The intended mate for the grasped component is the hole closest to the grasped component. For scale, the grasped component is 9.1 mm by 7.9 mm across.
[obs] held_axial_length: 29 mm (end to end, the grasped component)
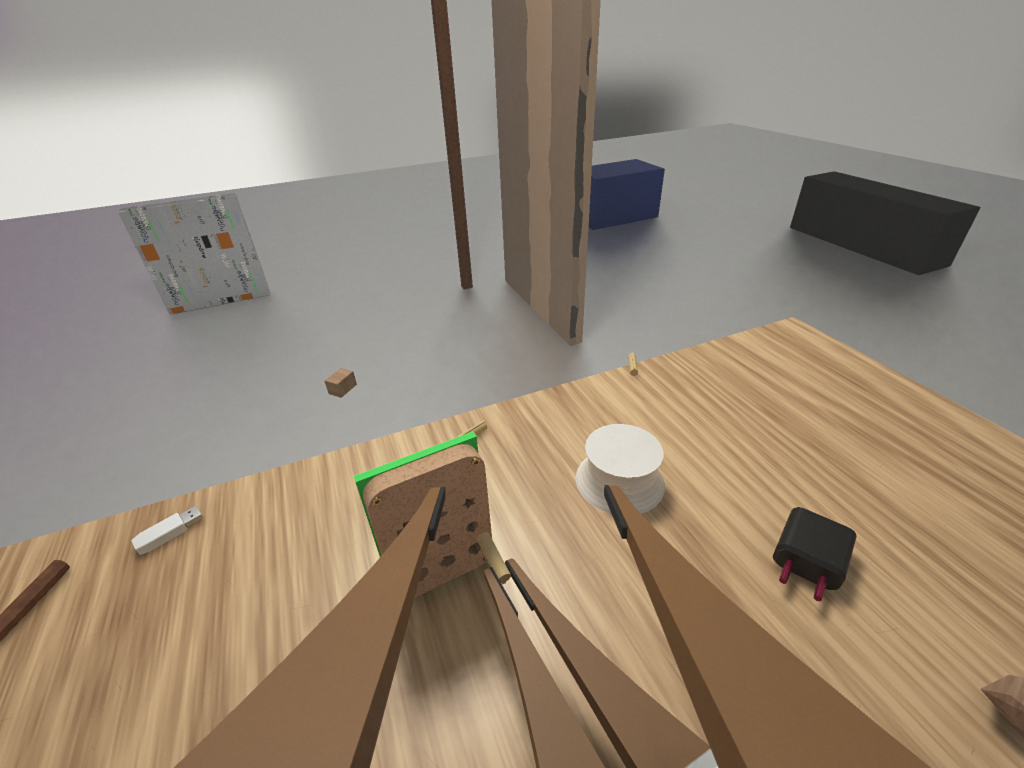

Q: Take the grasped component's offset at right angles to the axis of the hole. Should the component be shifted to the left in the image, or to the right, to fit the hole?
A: It should be shifted to the left.
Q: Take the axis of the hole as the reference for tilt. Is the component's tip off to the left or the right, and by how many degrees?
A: The right, 3°
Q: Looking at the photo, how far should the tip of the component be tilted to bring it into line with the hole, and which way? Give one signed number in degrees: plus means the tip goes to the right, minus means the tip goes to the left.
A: -3°
